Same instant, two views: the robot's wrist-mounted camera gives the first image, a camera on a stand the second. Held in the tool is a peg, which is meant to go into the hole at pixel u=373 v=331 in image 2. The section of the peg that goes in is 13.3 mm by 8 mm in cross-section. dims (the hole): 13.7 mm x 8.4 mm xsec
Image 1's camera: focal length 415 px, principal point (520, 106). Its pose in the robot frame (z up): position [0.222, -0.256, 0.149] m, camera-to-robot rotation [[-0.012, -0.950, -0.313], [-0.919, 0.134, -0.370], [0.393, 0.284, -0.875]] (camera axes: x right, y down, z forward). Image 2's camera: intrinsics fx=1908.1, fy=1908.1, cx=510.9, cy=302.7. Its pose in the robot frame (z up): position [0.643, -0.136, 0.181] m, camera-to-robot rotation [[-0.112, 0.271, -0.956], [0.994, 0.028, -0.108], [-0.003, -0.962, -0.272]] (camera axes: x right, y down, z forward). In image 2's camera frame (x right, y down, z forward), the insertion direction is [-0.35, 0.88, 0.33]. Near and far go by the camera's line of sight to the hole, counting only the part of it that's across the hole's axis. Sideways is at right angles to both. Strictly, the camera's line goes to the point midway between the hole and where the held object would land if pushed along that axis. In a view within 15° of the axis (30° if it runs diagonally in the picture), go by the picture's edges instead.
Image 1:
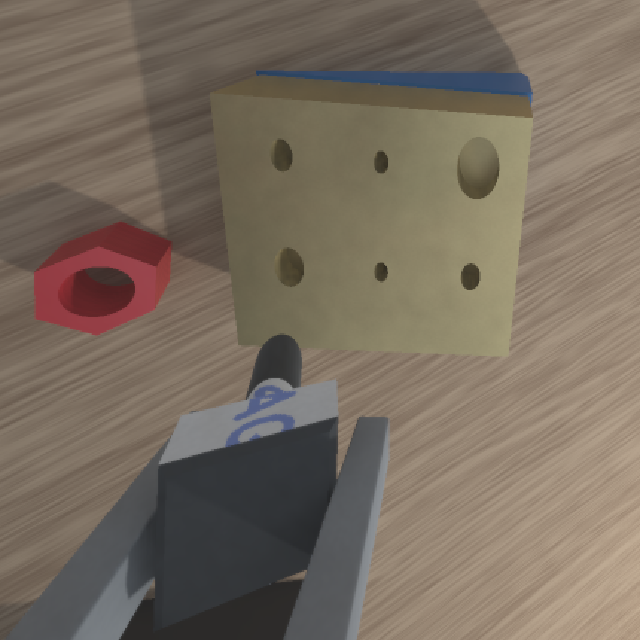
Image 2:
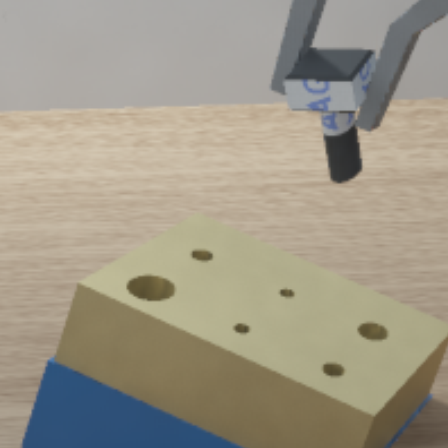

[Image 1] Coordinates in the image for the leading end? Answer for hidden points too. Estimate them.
(278, 369)
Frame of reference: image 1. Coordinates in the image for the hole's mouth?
(289, 267)
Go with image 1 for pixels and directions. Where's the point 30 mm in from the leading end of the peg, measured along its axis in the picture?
(254, 508)
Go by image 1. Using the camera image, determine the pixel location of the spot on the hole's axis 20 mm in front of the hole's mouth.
(249, 319)
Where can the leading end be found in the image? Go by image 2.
(346, 171)
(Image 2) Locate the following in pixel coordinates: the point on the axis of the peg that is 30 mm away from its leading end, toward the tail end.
(330, 68)
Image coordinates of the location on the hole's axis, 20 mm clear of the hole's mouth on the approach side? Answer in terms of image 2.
(396, 268)
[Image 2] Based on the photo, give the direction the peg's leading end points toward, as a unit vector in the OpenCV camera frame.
[0.09, 0.85, 0.52]
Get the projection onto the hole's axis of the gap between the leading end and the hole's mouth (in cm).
4.37 cm
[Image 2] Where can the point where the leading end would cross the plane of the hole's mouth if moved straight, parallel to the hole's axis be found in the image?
(295, 314)
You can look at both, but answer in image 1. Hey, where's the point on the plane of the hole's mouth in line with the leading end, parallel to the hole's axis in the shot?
(357, 236)
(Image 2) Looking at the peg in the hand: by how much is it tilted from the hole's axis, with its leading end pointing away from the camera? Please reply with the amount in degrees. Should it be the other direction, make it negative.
12.8
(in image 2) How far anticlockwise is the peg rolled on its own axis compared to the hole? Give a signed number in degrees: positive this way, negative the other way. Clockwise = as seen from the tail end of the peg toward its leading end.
0.0
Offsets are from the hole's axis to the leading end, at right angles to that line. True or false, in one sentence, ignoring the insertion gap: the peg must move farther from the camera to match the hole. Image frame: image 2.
True, it must move farther from the camera.
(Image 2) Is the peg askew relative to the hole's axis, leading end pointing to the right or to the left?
Right
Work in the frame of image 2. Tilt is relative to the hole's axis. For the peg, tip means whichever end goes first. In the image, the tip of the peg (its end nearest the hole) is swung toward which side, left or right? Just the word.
right
